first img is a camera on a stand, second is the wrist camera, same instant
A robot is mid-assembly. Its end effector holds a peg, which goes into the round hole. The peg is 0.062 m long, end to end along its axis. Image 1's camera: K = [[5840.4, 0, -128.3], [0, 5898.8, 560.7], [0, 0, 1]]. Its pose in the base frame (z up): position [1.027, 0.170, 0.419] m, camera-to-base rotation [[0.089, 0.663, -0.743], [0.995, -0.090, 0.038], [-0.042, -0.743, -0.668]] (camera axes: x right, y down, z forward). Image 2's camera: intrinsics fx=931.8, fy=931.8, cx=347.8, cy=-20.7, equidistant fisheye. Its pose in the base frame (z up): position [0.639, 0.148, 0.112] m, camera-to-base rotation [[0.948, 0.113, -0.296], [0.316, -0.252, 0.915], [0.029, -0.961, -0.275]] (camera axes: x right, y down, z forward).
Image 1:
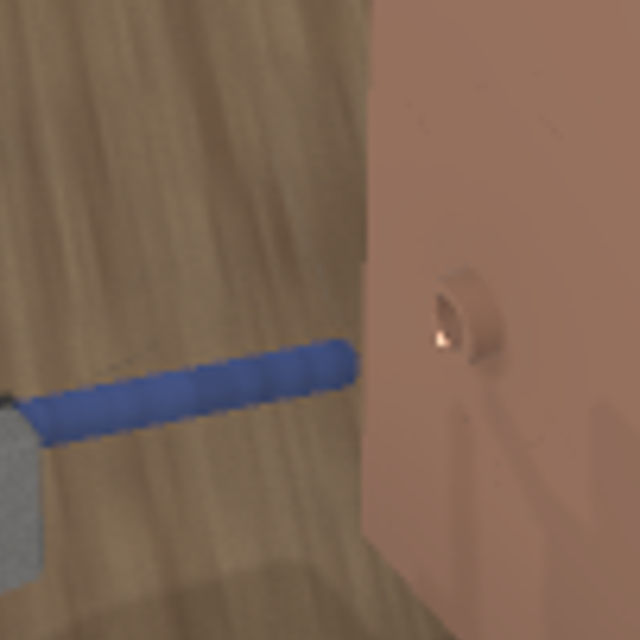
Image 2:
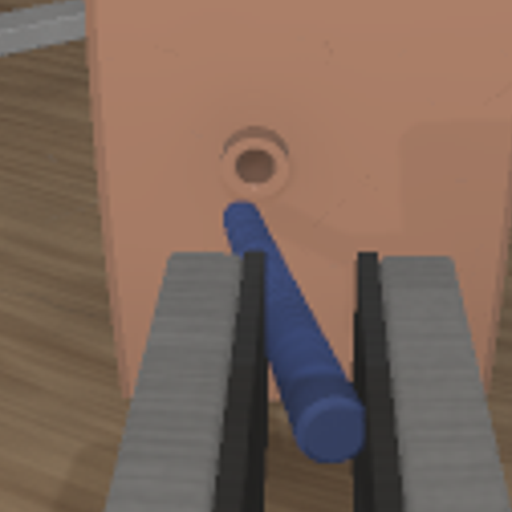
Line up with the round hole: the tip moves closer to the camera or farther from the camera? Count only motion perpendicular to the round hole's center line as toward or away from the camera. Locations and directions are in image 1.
Closer
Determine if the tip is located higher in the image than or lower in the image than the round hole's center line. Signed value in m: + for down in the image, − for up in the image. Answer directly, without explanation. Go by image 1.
0.0000
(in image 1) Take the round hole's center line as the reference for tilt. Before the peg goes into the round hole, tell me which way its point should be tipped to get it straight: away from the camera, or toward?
Toward
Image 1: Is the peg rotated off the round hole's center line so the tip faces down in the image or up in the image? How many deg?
Down, 7 deg
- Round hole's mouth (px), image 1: (447, 323)
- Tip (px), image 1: (346, 362)
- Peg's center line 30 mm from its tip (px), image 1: (109, 409)
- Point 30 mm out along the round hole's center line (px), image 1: (179, 426)
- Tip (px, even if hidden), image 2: (241, 218)
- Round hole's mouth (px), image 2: (255, 168)
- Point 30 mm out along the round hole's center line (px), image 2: (250, 298)
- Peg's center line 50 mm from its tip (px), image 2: (304, 365)
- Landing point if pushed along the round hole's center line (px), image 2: (243, 178)
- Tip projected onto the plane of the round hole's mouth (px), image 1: (438, 327)
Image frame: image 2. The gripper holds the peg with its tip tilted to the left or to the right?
The tip is tilted to the left.
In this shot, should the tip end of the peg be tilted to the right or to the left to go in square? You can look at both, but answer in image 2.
It should be tilted to the right.
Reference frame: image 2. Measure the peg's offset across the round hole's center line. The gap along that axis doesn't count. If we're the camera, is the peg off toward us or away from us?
away from us
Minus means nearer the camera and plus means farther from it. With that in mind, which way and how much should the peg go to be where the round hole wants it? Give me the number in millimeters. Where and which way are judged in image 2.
-1.7 mm
